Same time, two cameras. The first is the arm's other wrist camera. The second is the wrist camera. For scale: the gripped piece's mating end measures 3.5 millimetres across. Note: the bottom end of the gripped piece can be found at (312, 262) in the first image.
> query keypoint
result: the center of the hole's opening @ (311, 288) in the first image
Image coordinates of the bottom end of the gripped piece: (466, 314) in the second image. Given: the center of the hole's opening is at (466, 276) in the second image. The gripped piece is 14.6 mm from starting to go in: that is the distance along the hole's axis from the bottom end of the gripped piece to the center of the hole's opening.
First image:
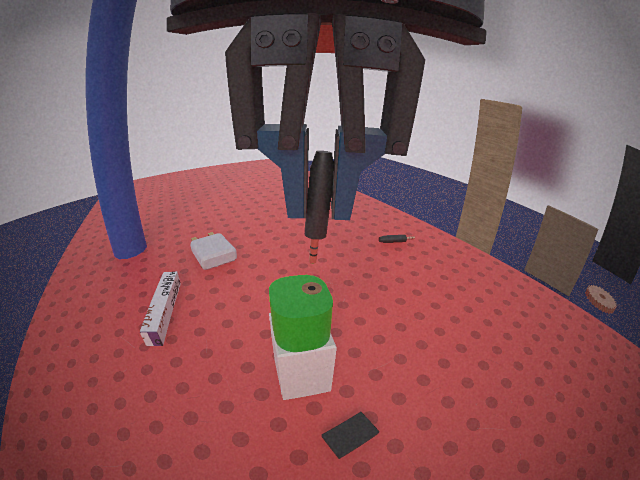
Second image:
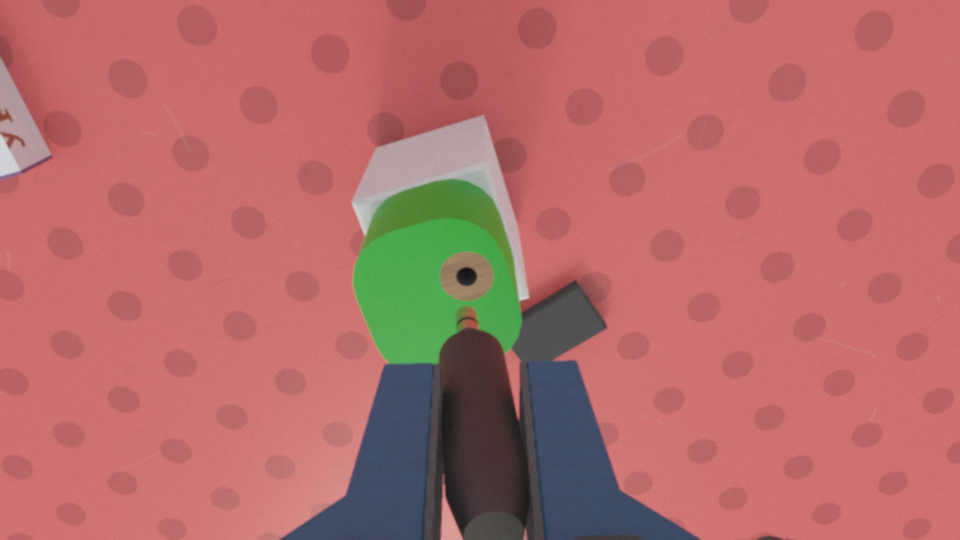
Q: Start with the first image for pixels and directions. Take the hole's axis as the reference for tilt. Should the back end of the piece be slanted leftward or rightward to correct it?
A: It should be slanted leftward.
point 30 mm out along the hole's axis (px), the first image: (313, 231)
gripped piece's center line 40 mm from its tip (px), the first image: (321, 174)
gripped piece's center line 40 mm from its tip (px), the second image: (486, 476)
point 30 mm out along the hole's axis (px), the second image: (465, 364)
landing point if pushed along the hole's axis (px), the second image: (466, 276)
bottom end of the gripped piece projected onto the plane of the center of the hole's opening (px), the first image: (311, 288)
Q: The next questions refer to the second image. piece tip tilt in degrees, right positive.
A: -3.7
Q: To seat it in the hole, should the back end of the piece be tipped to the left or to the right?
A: left
